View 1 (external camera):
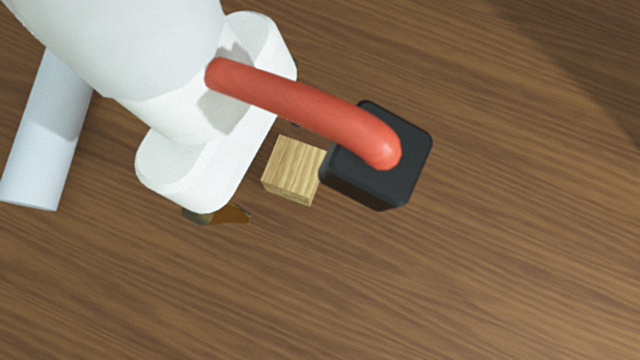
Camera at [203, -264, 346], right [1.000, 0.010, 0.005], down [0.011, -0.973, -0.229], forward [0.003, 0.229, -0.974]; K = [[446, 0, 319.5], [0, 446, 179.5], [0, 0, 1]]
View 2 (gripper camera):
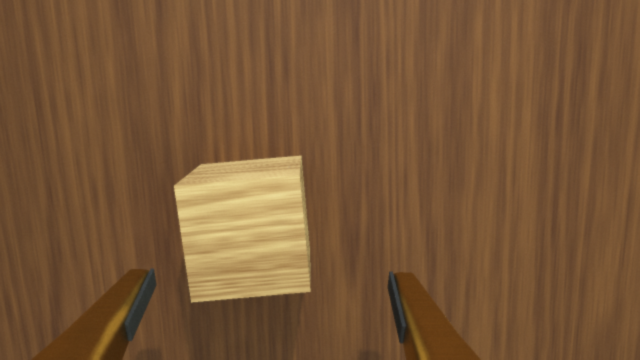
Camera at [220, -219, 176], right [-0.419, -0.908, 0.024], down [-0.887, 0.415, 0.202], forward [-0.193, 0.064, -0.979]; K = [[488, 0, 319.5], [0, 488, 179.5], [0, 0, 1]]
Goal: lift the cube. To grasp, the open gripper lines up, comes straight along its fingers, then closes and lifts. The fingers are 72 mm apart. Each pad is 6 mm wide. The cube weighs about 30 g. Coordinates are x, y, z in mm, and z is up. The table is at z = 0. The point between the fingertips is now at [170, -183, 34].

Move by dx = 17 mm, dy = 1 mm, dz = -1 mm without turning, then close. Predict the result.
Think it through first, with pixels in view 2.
Open fingertips: [126, 230] and [362, 233]
Their height above the table: 33 mm
Way in: clear.
The fingers overlap it by 5 mm from their tips.
Width at the pads: 37 mm
Once gripped, the pads press on it about 5° from head-on.
Weight: about 30 g
Center of mass: [251, 222]
The pads can hold that.
Answer: It's held firmly, and lifts cleanly.

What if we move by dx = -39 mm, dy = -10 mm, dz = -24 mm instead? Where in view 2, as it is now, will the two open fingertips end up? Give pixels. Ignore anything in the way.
[251, 329] and [444, 331]
